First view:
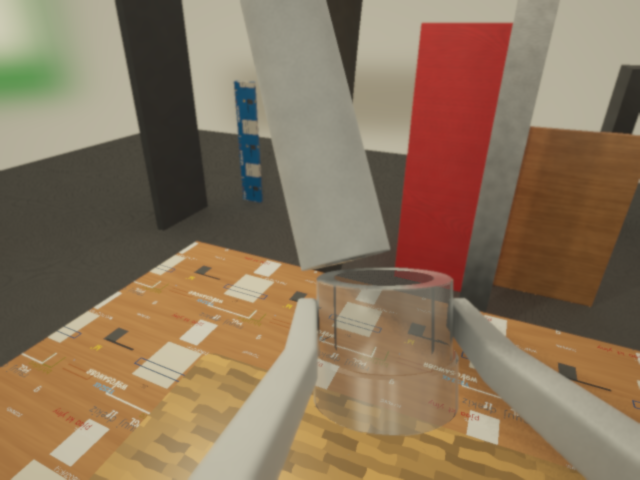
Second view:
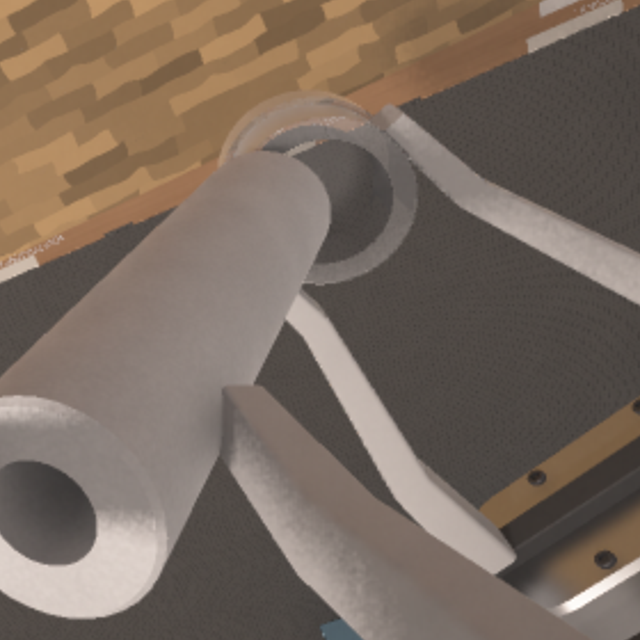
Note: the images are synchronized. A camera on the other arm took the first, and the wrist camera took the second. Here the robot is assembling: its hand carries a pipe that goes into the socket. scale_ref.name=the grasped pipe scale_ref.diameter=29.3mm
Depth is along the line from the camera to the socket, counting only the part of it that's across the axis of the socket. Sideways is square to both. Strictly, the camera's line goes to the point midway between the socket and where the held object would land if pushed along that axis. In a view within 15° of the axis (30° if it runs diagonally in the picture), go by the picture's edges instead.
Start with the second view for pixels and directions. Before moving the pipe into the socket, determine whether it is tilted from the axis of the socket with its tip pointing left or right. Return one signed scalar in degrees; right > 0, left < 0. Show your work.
Tip at [263, 212]
50 mm back along its center line: [212, 281]
If it were straight, that would be at [290, 278]
The difference has a component of 70.4 px left
At about 5.58 px/mm, that's 70.4 / 5.58 = 12.6 mm
Its tail end leans asin(12.6 / 50) = 15° that way, so its tip points right
Answer: +15
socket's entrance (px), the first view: [382, 276]
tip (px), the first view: [345, 260]
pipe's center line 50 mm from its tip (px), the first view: [310, 116]
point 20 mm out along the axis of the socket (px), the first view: [382, 210]
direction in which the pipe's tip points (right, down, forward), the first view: [0.23, 0.97, -0.12]
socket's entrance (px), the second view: [323, 202]
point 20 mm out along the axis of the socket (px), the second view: [338, 224]
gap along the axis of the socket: 4.1 mm
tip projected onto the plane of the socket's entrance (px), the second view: [261, 208]
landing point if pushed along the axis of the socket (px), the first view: [345, 273]
